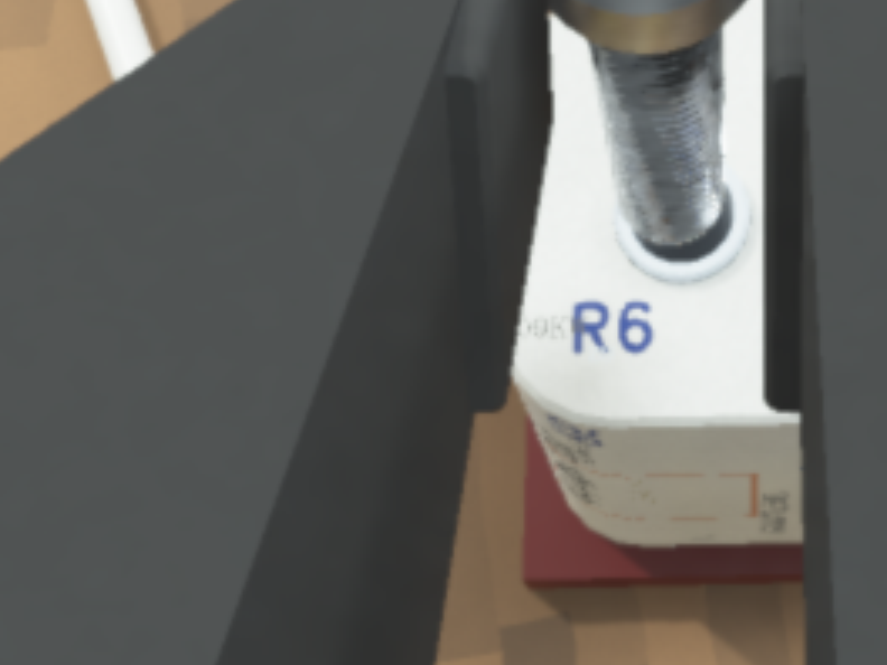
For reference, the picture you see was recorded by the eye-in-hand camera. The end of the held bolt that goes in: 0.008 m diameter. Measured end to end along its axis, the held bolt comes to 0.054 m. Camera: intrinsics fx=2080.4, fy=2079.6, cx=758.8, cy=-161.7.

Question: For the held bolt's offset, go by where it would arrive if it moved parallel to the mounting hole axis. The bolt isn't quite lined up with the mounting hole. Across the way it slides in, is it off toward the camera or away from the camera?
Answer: toward
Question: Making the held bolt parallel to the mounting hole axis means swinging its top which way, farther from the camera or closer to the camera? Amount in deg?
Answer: 2° farther
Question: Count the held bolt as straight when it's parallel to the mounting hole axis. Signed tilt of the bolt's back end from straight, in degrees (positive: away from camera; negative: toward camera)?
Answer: -2°
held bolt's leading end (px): [670, 192]
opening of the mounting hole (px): [681, 211]
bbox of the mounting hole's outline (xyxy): [628, 161, 734, 263]
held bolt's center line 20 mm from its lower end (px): [662, 106]
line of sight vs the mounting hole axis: 17°
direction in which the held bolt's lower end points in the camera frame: [-0.01, 0.43, 0.90]
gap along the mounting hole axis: 31.1 mm
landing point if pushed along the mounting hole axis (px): [682, 305]
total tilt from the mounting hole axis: 2°
